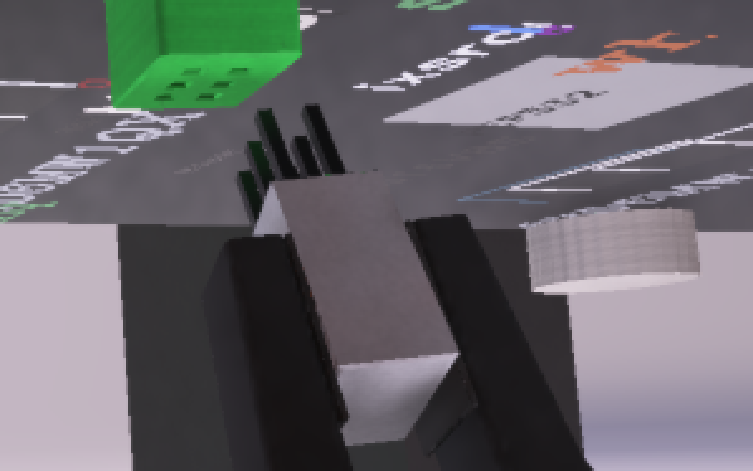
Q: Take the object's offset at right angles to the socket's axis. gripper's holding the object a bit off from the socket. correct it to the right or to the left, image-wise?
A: to the left
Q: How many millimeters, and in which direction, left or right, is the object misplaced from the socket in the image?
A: 7 mm, right
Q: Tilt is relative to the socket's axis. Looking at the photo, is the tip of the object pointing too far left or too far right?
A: It's pointing too far left.
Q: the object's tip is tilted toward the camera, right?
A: no
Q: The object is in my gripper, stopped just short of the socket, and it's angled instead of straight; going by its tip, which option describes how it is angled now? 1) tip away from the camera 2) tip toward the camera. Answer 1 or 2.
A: 1
